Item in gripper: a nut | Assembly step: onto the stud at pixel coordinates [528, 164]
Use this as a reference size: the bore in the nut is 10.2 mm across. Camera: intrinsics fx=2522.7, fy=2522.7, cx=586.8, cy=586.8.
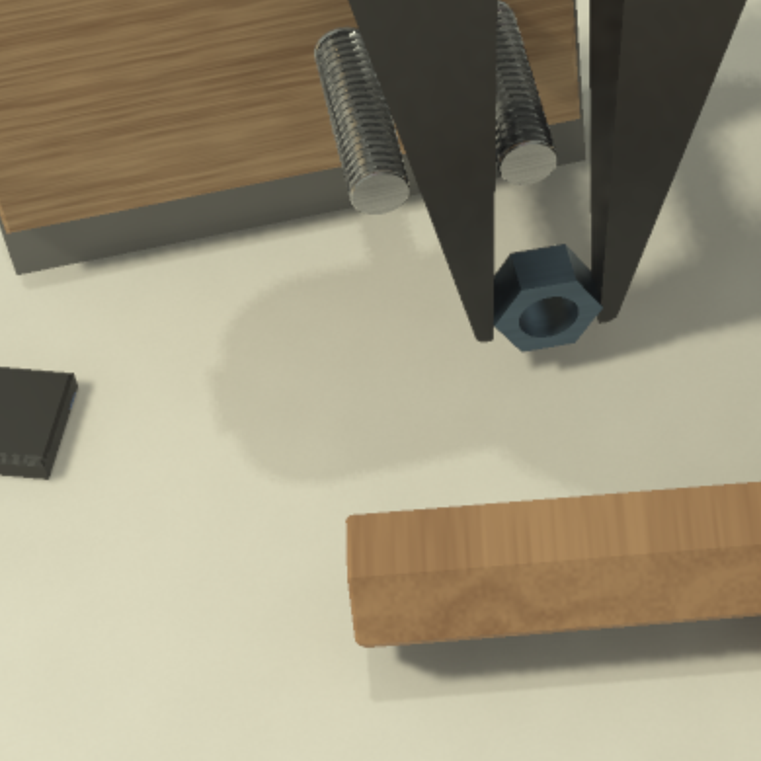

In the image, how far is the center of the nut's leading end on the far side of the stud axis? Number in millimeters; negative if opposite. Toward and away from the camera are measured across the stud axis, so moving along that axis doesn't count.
27
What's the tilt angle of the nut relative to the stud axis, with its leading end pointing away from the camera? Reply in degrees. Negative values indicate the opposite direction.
-1
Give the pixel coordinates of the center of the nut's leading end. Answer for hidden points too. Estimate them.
(537, 278)
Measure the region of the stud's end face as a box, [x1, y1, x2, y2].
[499, 143, 557, 186]
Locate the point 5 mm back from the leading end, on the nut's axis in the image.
(544, 301)
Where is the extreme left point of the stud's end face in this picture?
(499, 173)
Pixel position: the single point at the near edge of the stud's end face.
(522, 144)
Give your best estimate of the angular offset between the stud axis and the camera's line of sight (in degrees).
48 degrees
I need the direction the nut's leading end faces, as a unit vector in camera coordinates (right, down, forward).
[-0.23, -0.81, 0.53]
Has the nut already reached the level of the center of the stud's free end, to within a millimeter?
Yes
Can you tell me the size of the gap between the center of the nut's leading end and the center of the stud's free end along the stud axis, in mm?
0 mm
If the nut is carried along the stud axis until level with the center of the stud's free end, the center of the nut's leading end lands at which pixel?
(536, 277)
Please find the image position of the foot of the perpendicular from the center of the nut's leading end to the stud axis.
(528, 165)
